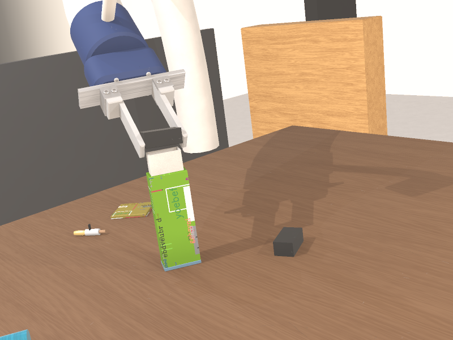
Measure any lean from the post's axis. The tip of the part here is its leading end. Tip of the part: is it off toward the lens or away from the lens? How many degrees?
Toward the lens, 7.7°
